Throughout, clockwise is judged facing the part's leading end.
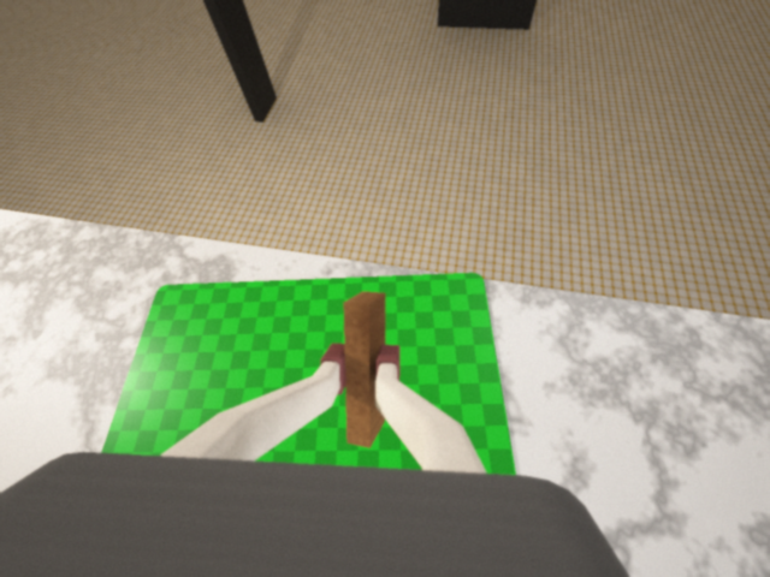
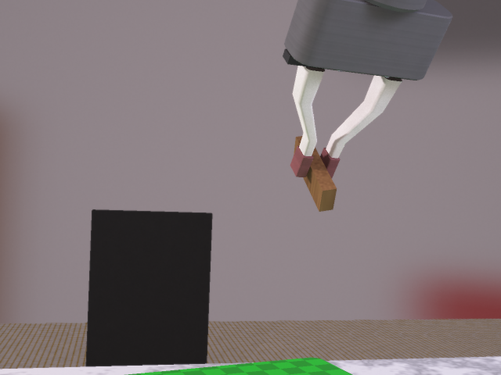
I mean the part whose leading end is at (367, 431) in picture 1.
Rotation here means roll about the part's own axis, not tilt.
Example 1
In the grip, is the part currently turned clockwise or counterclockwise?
counterclockwise
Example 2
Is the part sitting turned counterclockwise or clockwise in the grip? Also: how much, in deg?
14 deg counterclockwise
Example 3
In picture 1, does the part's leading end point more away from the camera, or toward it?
away
